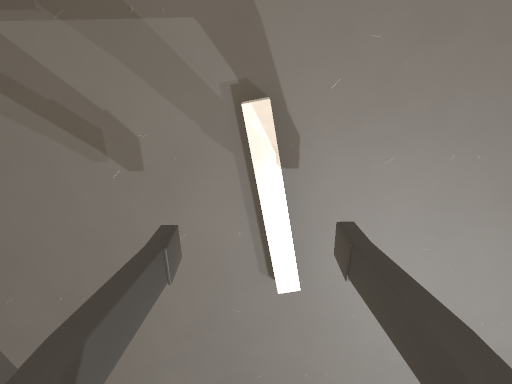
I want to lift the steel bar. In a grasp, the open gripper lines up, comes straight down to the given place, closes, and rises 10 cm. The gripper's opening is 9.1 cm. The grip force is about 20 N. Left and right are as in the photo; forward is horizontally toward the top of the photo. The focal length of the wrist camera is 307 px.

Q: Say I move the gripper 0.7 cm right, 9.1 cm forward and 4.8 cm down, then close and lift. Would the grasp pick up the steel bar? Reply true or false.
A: false

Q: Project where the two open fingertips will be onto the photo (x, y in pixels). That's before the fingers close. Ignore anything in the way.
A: (195, 75) and (340, 72)
